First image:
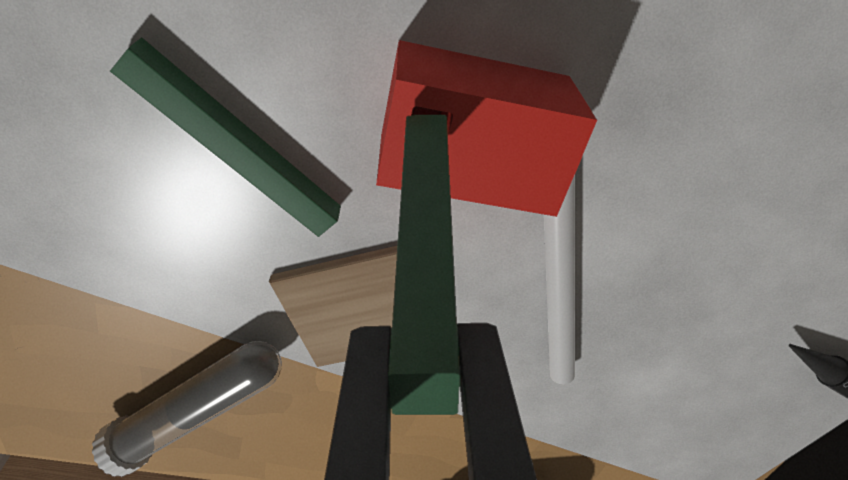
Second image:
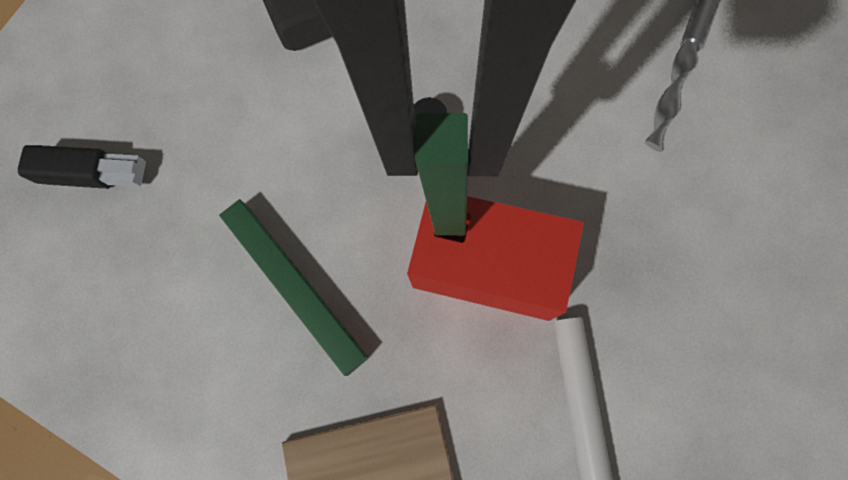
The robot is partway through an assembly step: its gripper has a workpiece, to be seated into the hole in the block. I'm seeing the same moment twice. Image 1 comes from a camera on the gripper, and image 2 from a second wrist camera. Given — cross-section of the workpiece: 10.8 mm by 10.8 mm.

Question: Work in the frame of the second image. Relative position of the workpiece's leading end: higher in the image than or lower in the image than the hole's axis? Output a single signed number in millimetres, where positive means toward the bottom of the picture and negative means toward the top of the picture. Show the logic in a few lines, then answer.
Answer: Tip at [450, 219], hole at [452, 225]
Gap along the axis ≈ 4.4 mm
Pushed straight in, it lands at [450, 223]
Its miss has a component of 1.8 px toward the top of the picture
Scale that way ≈ 2.72 px/mm
Offset = 1.8 / 2.72 = 0.7 mm
Final answer: -0.7
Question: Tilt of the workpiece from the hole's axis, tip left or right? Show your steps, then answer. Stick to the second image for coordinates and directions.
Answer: Tip at [450, 219]
50 mm back along its center line: [446, 181]
If it were straight, that would be at [451, 169]
The difference has a component of 5.0 px left
At about 3.81 px/mm, that's 5.0 / 3.81 = 1.3 mm
Its rear end leans asin(1.3 / 50) = 1° that way, so its tip points right
Final answer: Right
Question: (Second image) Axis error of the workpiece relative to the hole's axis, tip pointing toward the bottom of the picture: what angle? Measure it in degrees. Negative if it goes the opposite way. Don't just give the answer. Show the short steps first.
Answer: Tip at [450, 219]
50 mm back along its center line: [446, 181]
If it were straight, that would be at [451, 169]
The difference has a component of 11.3 px toward the bottom of the picture
At about 3.6 px/mm, that's 11.3 / 3.6 = 3.1 mm
Its rear end leans asin(3.1 / 50) = 4° that way, so its tip points toward the top of the picture
Final answer: -4
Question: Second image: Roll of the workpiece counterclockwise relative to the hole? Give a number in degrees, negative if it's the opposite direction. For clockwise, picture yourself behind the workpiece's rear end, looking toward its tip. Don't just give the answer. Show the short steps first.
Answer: Across its tip, its midline runs from [434, 219] to [465, 219]
Matched to the hole, that would run from [435, 216] to [465, 223]
So it's rolled about 13° counterclockwise
Final answer: +13
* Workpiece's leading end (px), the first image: [426, 133]
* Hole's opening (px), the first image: [429, 128]
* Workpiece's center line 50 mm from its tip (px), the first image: [425, 256]
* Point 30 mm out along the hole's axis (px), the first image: [432, 183]
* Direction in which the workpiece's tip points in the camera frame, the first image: [0.01, -0.64, 0.77]
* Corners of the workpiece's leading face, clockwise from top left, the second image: [434, 204], [465, 204], [465, 235], [434, 235]
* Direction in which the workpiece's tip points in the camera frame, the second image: [0.07, 0.17, 0.98]
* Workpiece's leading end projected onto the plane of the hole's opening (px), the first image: [426, 126]
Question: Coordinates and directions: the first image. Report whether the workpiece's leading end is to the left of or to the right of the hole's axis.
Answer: Left
